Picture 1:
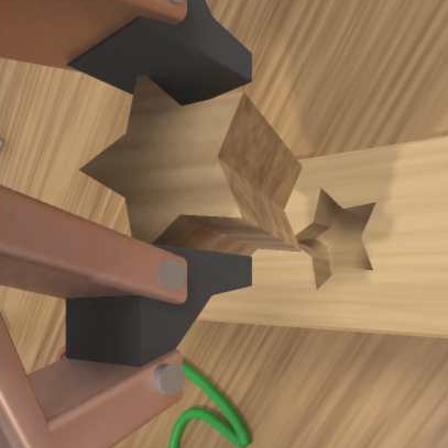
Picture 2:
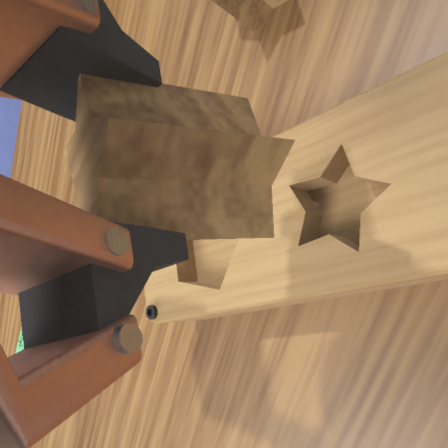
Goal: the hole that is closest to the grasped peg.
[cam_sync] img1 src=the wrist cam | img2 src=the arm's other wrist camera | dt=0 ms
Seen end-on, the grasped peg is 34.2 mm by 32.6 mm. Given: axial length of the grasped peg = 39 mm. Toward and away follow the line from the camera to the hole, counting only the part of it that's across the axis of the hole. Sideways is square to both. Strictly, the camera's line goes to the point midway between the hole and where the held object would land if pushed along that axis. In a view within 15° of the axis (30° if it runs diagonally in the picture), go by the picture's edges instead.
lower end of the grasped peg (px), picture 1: (246, 212)
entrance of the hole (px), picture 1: (333, 238)
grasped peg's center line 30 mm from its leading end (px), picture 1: (190, 177)
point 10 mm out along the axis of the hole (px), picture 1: (318, 233)
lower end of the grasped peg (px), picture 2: (247, 176)
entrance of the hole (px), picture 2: (333, 202)
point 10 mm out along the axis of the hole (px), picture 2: (318, 198)
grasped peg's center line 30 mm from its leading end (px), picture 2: (129, 169)
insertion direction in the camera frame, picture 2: [0.67, -0.02, 0.74]
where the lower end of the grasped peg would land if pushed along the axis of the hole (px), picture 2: (333, 203)
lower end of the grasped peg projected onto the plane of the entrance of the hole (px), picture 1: (333, 237)

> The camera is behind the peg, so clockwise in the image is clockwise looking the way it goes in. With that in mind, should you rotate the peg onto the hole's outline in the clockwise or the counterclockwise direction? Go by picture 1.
Rotate it in the clockwise direction.

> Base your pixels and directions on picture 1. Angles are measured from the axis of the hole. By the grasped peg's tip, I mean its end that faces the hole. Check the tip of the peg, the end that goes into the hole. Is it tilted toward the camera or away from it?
Away from it

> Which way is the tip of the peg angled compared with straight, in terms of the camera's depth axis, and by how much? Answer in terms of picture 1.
Away from the camera, 17°

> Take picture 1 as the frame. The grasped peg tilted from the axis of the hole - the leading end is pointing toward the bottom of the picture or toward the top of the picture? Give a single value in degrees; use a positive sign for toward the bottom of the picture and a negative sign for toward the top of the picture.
6

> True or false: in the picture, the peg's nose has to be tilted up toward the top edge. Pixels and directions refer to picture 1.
True
